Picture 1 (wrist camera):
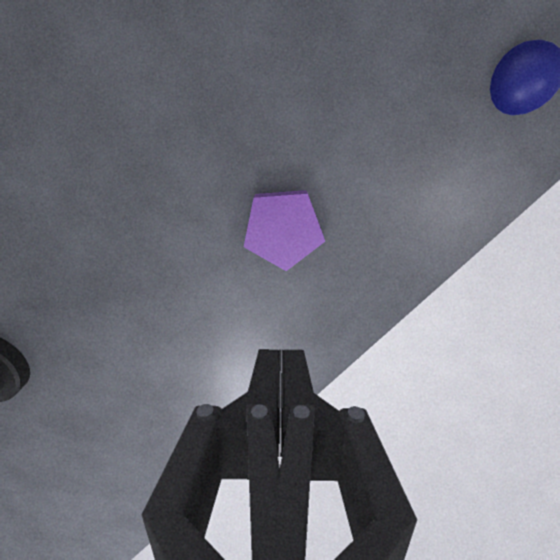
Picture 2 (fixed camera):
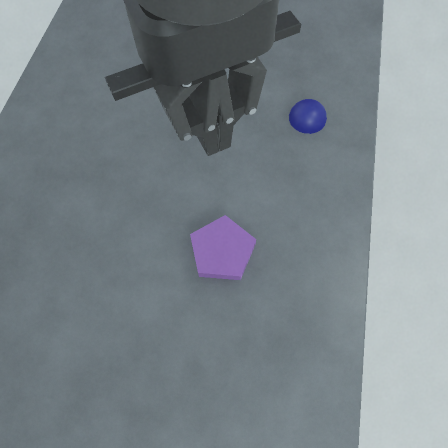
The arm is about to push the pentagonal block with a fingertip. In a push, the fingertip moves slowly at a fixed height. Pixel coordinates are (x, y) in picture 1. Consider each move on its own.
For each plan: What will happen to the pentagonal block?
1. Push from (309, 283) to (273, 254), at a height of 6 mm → It slides, and turns clockwise by about 35° (seen from above).
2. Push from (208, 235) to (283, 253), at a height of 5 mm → It slides, and turns counterclockwise by about 45° (seen from above).
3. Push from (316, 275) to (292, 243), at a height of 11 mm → It slides along with almost no turn.
